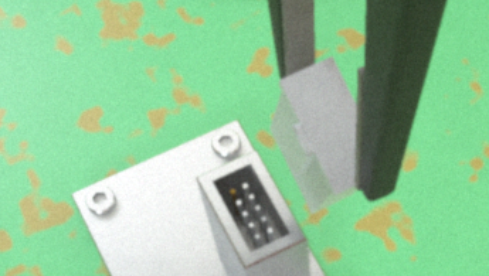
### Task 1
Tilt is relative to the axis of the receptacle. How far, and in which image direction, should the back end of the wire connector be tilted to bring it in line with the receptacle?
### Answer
6° to the left
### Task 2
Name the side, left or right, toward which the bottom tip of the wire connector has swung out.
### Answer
left
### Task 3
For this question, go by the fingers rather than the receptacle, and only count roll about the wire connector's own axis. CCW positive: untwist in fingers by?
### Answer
+2°
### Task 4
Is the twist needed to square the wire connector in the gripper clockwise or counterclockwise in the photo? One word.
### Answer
counterclockwise
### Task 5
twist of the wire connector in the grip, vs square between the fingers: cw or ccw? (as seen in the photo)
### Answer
cw
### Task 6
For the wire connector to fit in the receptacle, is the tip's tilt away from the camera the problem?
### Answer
Yes
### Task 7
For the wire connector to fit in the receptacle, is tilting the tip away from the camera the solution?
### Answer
No
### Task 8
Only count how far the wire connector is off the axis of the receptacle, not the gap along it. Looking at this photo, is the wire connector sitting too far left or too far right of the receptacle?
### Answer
It's sitting too far right.
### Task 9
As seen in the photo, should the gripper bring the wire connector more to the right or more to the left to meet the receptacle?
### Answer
It should bring it more to the left.
